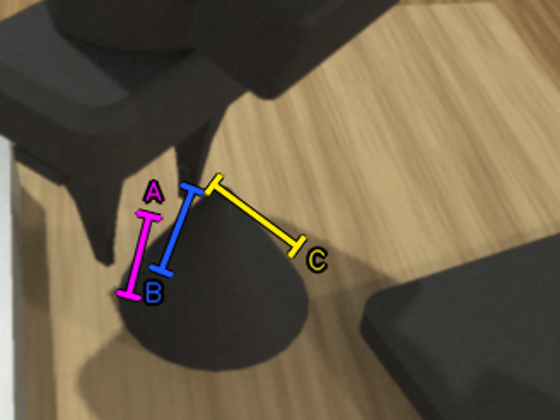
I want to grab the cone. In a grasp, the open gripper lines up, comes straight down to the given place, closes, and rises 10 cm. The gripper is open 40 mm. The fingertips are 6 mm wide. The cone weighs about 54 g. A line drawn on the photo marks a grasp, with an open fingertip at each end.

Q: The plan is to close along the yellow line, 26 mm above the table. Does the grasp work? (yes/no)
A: no
